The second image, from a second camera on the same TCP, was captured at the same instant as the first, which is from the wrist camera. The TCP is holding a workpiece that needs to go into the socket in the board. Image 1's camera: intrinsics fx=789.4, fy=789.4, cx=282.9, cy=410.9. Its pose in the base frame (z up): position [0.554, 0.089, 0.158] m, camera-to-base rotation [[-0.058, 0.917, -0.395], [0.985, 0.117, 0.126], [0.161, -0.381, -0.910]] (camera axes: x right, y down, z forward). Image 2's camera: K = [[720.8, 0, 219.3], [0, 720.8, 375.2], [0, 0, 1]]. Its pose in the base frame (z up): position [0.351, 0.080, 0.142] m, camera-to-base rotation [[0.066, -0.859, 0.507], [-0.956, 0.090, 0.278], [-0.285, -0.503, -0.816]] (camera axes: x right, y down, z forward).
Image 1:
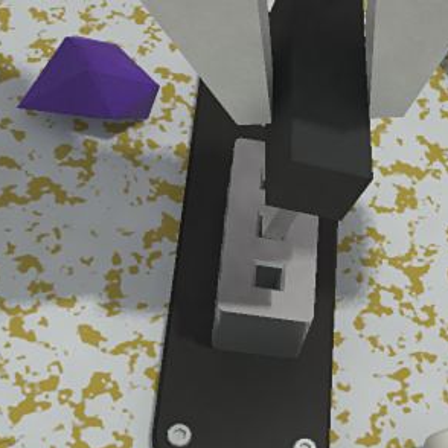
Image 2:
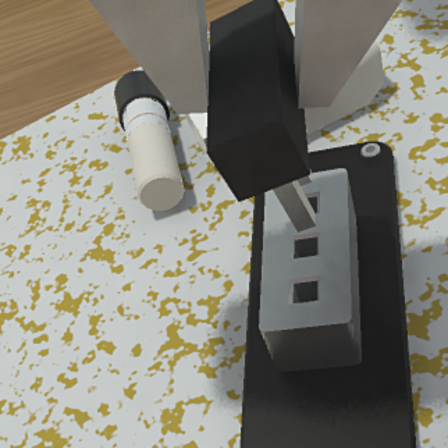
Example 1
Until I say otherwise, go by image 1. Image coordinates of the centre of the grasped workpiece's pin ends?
(271, 173)
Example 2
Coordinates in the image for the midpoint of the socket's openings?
(272, 225)
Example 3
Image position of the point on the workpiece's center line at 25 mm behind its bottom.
(324, 79)
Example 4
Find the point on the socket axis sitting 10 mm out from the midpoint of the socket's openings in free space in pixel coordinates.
(280, 195)
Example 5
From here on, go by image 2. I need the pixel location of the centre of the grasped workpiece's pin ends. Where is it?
(302, 179)
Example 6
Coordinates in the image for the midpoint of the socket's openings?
(305, 245)
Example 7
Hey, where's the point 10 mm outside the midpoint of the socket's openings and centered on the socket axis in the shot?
(295, 213)
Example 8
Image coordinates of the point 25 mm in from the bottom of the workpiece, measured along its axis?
(247, 76)
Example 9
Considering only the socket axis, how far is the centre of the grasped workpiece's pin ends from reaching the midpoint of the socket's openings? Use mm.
17.6 mm
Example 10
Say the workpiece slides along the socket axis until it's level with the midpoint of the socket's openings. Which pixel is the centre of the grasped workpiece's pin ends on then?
(318, 238)
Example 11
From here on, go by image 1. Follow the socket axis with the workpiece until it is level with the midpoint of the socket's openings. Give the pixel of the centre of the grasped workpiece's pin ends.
(258, 229)
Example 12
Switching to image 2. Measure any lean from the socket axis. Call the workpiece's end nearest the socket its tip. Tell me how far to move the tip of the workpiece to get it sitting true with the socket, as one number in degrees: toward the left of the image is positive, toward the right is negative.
10°
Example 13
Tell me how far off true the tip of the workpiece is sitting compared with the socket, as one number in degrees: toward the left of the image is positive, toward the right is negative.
-10°
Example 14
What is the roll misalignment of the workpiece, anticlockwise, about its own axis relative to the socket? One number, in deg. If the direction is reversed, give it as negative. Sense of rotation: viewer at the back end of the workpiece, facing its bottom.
+5
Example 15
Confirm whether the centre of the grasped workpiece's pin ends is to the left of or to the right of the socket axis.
right
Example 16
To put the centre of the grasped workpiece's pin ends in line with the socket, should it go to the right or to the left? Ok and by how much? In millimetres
left, 3.1 mm
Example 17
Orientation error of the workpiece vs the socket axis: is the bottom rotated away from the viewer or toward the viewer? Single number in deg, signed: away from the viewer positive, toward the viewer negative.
-4
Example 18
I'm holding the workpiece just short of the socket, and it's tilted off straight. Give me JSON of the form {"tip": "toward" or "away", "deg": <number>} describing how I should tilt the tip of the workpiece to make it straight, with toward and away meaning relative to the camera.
{"tip": "away", "deg": 4}
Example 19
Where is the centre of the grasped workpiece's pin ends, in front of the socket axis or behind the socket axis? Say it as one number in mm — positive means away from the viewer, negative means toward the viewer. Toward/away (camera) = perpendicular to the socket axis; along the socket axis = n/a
+0.9
